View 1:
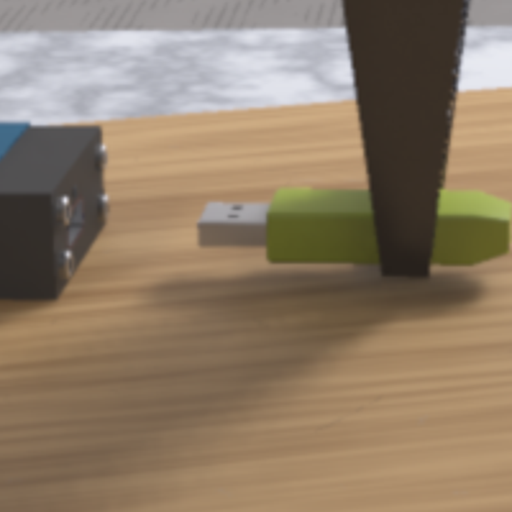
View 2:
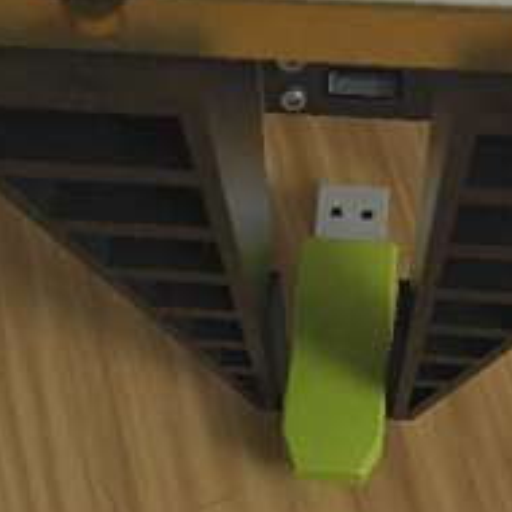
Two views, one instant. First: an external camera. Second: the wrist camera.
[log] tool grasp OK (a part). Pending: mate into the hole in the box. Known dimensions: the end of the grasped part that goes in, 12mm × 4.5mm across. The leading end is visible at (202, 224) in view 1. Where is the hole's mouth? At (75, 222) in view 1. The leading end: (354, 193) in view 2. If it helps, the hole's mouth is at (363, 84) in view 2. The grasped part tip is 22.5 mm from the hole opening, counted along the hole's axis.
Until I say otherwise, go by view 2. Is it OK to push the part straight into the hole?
Yes. It's lined up and straight, so slide it straight in.
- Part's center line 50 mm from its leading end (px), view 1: (494, 228)
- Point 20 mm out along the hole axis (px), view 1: (188, 223)
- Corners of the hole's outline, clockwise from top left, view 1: (81, 197), (82, 226), (69, 247), (67, 217)
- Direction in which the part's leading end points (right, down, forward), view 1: [-0.98, -0.04, 0.17]
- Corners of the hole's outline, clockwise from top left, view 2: (328, 70), (399, 74), (397, 96), (328, 93)
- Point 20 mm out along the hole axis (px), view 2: (354, 180)
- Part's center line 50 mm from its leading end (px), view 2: (329, 462)
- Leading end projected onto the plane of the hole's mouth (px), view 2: (363, 84)
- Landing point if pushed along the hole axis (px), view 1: (75, 223)
